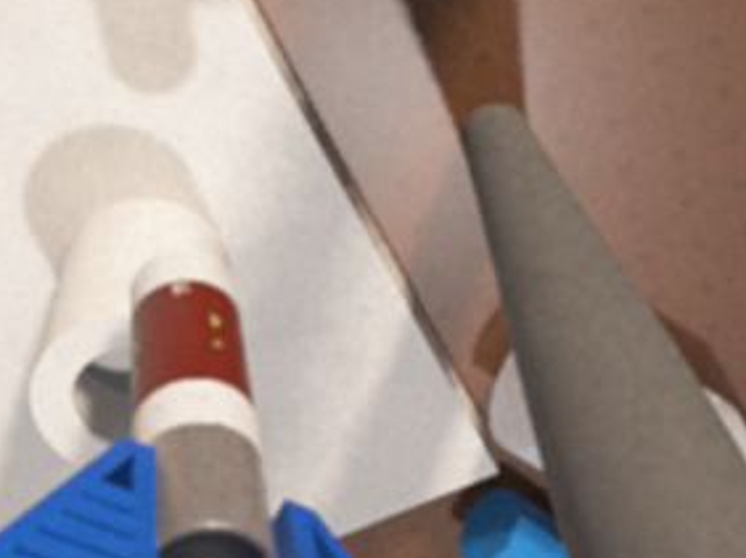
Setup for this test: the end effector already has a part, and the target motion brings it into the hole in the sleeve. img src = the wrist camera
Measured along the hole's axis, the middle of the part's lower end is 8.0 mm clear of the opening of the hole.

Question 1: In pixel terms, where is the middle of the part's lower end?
[183, 291]

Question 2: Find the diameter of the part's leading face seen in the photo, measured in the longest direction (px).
107 px

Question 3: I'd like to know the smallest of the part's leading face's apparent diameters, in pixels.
88 px

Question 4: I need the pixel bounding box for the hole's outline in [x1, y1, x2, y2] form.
[71, 351, 188, 446]

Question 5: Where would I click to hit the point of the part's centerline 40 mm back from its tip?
[200, 507]

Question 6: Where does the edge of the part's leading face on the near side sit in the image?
[188, 246]

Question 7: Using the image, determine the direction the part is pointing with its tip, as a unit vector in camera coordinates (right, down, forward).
[-0.11, -0.45, 0.89]

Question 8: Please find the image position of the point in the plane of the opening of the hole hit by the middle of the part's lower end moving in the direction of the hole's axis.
[185, 261]

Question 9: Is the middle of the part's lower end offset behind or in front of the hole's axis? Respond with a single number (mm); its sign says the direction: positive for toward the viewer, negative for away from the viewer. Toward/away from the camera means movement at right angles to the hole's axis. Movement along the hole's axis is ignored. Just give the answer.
24.4

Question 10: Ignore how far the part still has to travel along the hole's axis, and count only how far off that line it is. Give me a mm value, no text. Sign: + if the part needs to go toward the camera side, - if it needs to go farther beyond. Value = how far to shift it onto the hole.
-24.4

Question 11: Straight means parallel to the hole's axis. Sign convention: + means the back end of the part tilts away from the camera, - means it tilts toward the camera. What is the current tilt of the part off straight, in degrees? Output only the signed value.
+1.9

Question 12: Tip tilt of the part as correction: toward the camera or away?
As correction, the tip should be tilted 1.9° away from the camera.

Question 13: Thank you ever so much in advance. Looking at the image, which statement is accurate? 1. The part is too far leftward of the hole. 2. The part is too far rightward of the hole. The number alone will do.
2

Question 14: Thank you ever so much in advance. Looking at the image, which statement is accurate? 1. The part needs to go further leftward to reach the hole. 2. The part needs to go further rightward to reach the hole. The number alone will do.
1
